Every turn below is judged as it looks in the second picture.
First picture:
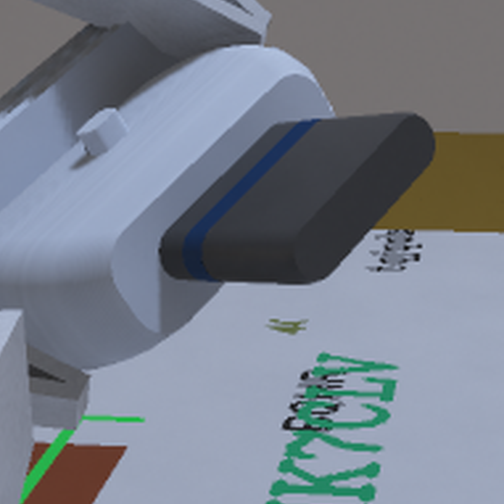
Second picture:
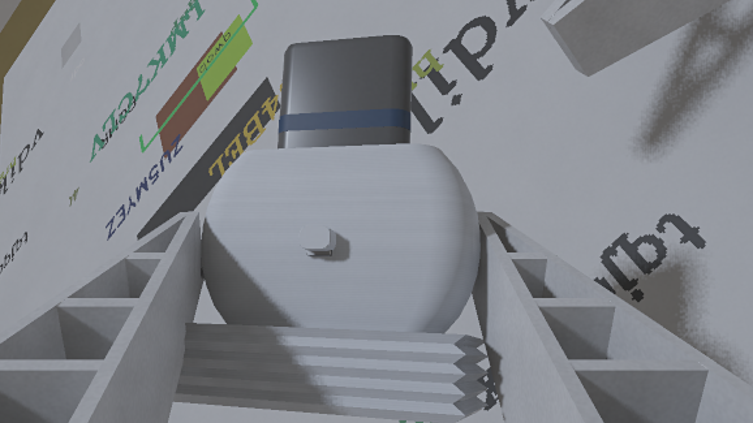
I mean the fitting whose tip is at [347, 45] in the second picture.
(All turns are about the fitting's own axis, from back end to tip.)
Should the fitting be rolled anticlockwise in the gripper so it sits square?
no
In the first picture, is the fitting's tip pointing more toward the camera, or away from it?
toward
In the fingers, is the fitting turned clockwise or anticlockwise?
anticlockwise
